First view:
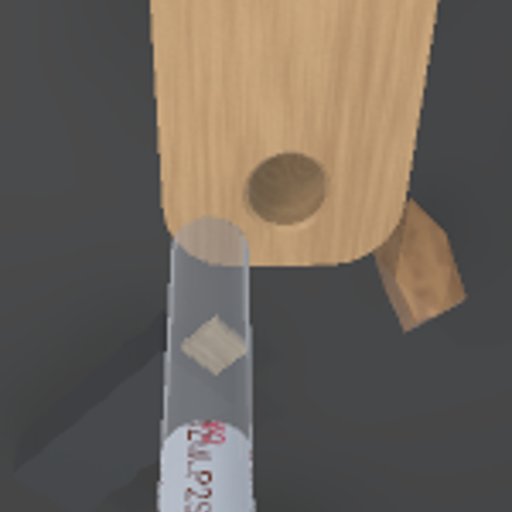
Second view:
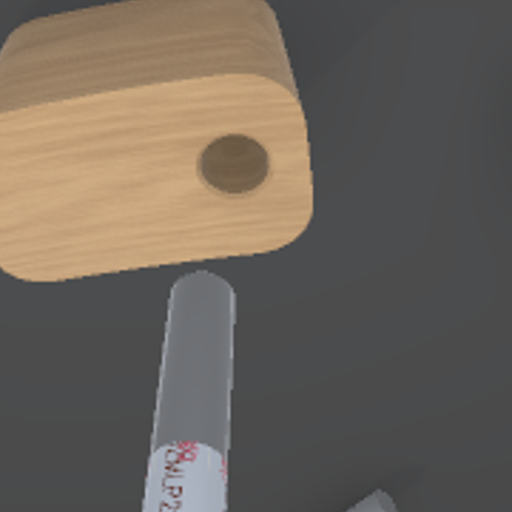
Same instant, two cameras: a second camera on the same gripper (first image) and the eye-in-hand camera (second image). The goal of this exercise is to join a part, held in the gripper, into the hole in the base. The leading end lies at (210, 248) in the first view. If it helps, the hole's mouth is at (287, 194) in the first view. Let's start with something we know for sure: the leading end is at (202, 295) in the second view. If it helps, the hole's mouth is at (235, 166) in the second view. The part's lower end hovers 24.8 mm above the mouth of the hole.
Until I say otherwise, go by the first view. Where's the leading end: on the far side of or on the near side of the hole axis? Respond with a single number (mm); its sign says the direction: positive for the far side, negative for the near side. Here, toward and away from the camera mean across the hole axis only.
-8.9
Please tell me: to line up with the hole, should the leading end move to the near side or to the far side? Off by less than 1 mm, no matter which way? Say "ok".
far side
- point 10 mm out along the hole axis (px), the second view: (237, 191)
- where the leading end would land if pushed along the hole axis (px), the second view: (200, 225)
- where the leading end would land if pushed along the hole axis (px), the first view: (212, 147)
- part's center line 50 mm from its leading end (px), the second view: (185, 500)
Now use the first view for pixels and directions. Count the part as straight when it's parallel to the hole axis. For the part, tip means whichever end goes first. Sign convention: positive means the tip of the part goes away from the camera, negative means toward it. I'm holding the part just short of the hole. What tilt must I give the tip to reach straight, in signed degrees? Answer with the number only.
-3.7
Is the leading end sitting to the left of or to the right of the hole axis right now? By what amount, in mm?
left, 12.4 mm
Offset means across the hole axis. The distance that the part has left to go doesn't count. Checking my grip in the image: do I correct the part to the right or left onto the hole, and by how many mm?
Right, 12.4 mm
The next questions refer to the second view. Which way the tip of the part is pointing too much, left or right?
It points too much to the right.
